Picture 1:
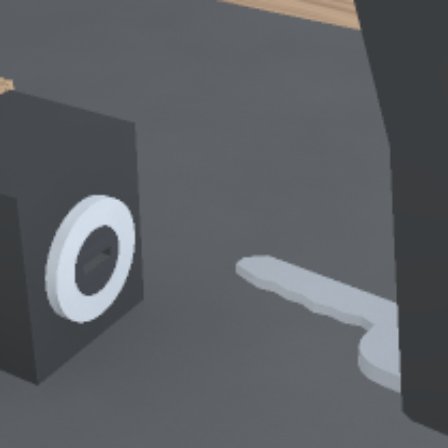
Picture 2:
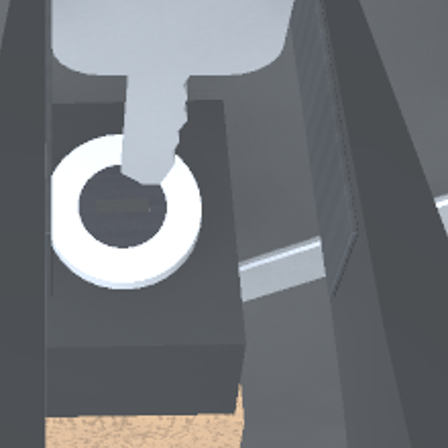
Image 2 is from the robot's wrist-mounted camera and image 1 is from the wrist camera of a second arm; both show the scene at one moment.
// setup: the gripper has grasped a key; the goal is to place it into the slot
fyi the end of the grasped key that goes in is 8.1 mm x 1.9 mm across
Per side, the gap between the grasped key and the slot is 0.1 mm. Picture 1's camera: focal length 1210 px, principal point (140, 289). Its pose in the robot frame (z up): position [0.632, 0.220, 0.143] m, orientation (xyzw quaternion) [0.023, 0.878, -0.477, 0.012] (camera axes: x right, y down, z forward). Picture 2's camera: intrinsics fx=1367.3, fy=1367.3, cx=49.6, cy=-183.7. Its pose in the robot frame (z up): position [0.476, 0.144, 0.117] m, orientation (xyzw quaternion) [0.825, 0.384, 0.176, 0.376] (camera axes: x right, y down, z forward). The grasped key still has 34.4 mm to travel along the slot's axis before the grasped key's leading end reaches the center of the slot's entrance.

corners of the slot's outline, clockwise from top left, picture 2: (95, 199), (148, 198), (149, 211), (96, 212)
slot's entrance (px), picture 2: (122, 205)
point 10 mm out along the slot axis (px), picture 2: (121, 176)
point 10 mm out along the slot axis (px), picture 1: (139, 275)
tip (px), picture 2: (150, 177)
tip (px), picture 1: (240, 265)
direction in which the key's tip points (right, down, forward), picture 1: [-0.78, -0.33, 0.53]
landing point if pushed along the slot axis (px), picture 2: (149, 280)
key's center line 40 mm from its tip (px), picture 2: (170, 6)
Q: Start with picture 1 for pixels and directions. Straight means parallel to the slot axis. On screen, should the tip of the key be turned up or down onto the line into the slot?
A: down
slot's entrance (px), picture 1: (97, 260)
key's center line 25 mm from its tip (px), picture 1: (369, 314)
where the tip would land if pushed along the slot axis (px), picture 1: (80, 213)
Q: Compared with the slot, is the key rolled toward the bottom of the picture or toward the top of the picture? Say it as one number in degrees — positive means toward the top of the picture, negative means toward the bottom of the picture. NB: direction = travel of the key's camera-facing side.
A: 0
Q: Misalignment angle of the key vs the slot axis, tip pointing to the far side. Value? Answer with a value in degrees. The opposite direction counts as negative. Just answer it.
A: 2
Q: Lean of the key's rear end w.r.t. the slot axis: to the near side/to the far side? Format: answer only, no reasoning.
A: near side
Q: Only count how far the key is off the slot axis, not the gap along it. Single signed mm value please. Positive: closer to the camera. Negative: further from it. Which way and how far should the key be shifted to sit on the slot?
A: -10
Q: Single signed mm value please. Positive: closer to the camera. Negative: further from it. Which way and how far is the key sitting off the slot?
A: 10
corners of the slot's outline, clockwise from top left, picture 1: (83, 265), (109, 246), (110, 255), (84, 275)
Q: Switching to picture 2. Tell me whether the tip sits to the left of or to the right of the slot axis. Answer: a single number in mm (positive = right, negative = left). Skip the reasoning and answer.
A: 4
